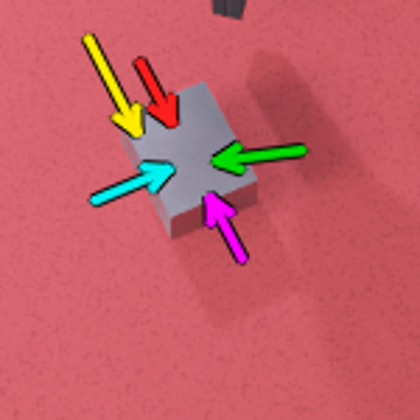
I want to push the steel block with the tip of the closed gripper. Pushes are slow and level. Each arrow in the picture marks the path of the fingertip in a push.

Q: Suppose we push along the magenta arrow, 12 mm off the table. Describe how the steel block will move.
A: It slides along with almost no turn.
